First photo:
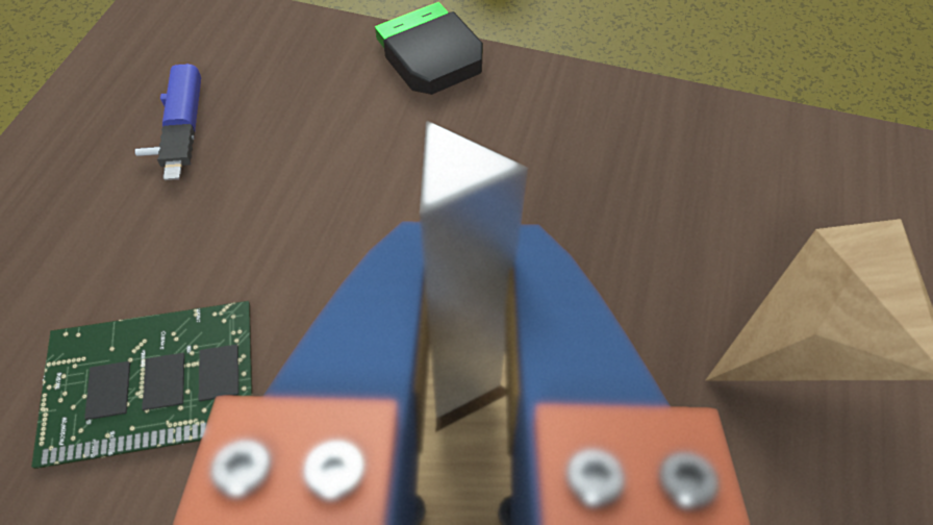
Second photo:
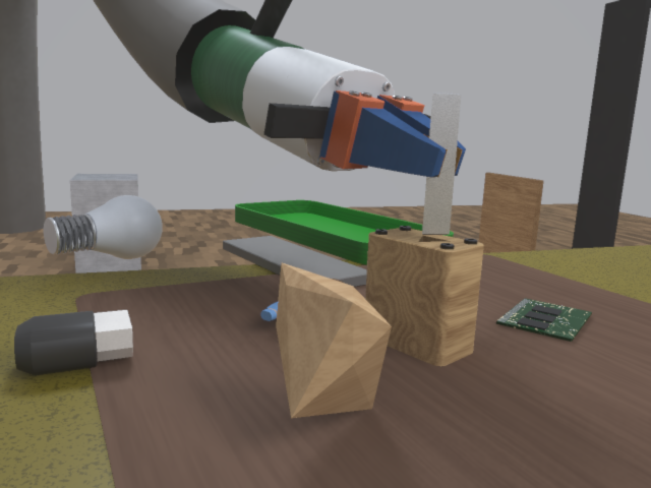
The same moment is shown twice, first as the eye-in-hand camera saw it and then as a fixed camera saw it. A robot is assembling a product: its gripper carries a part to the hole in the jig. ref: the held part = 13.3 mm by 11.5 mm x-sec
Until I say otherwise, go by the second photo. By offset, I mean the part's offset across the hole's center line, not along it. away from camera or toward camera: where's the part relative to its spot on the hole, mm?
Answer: away from camera, 1 mm
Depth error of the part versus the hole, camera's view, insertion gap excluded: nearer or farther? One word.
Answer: farther
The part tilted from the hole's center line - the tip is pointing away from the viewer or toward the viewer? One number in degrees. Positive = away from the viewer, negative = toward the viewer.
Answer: -0.1
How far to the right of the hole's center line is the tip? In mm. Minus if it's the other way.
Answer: 0
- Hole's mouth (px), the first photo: (462,390)
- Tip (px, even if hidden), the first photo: (458,385)
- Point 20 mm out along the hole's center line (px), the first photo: (463,343)
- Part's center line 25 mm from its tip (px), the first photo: (458,321)
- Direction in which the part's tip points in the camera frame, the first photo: [-0.01, 0.54, 0.84]
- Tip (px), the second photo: (432,233)
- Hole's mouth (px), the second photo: (430,239)
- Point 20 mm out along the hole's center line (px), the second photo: (434,196)
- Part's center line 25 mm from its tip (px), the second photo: (436,179)
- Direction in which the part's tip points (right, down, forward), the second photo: [-0.03, 0.98, 0.21]
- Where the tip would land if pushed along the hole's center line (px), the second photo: (431,239)
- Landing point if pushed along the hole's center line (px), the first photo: (458,390)
